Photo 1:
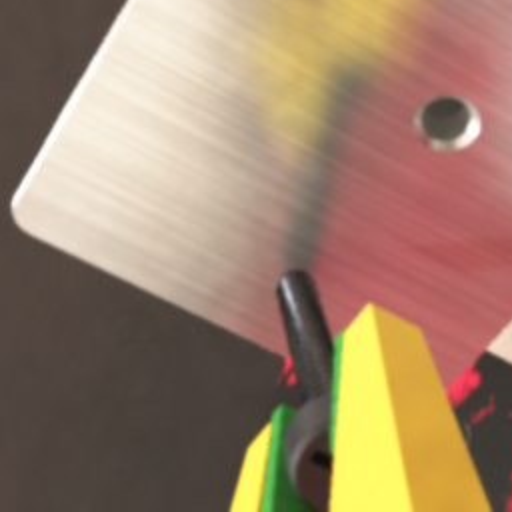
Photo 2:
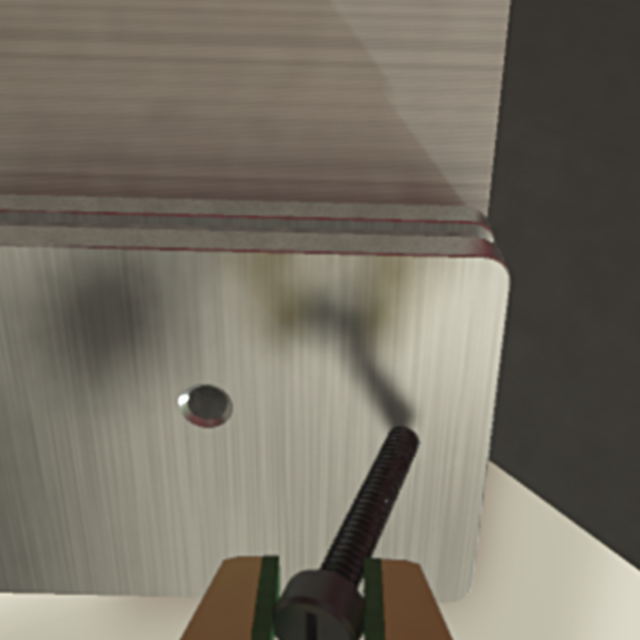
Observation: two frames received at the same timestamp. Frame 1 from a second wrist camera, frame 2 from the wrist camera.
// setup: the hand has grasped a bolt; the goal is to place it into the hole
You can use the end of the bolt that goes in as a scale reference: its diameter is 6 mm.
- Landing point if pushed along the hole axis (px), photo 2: (402, 429)
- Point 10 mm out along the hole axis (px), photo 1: (452, 162)
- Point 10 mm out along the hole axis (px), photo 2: (195, 441)
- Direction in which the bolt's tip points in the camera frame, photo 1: [-0.19, -0.19, 0.96]
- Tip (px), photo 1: (295, 286)
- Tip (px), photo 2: (403, 439)

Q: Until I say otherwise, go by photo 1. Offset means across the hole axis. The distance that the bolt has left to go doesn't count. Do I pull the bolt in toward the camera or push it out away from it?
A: Pull it in toward the camera, 26.2 mm.

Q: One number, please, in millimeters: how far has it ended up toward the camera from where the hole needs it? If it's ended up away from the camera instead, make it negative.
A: -26.2 mm
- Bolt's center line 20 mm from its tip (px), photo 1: (313, 354)
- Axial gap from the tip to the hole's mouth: 2.9 mm
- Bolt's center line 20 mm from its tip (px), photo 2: (369, 513)

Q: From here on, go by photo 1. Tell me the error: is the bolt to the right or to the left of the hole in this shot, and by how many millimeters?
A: To the left, 21.7 millimeters

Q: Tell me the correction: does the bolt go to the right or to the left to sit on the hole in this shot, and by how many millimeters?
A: To the right, 21.7 millimeters
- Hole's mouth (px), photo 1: (446, 123)
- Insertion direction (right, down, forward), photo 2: [0.00, -0.43, 0.90]

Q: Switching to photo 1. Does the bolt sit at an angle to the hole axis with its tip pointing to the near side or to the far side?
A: Far side
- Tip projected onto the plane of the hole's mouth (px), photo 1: (296, 273)
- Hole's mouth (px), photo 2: (206, 406)
